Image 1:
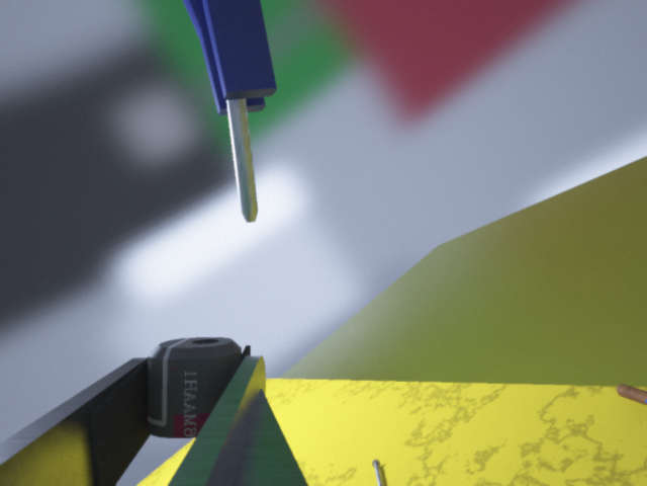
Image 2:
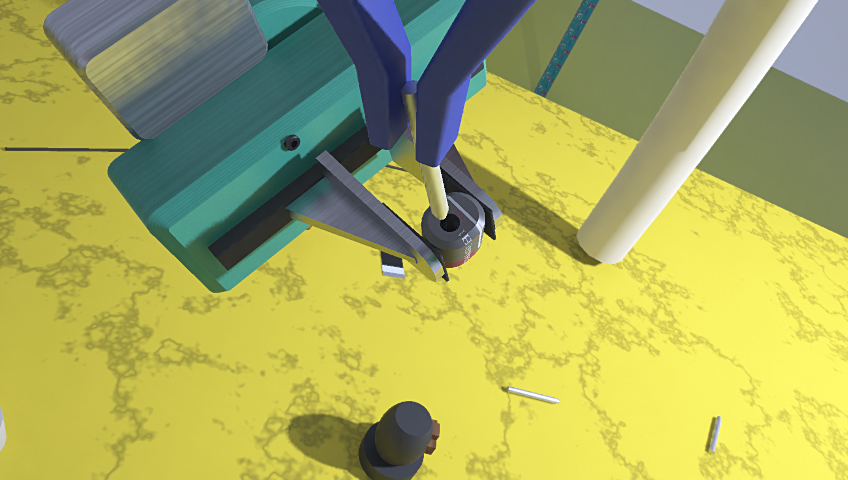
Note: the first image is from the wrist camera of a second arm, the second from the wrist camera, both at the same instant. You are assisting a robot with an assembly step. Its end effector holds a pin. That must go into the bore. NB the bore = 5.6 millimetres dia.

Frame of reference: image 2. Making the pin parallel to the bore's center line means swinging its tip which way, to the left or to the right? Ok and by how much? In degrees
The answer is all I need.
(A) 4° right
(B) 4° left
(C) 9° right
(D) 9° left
D
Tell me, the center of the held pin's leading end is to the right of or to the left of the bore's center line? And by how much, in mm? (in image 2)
2 mm left
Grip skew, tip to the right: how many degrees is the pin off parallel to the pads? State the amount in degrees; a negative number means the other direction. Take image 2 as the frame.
+10
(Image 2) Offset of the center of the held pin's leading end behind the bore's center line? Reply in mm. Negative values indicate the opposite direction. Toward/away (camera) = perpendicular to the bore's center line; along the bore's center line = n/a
-10
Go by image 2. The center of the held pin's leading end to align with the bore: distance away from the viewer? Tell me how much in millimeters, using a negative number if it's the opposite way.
+10
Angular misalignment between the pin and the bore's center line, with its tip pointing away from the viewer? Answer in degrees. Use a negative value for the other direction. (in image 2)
-15
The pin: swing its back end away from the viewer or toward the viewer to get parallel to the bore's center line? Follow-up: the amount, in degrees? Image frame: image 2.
15° toward
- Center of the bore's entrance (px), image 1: x=205, y=341
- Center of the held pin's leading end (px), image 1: x=250, y=221
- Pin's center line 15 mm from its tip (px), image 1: x=242, y=154
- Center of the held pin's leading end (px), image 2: x=441, y=215
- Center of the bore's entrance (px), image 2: x=449, y=222
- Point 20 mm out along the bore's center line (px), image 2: x=450, y=188
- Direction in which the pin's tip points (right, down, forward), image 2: [0.19, 0.60, 0.78]
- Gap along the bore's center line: 26 mm
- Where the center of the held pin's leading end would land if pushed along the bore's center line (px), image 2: x=441, y=256
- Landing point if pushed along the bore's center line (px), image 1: x=251, y=336
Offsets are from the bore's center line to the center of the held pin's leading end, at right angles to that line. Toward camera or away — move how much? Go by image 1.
4 mm toward the camera.
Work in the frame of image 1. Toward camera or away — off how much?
4 mm away from the camera.
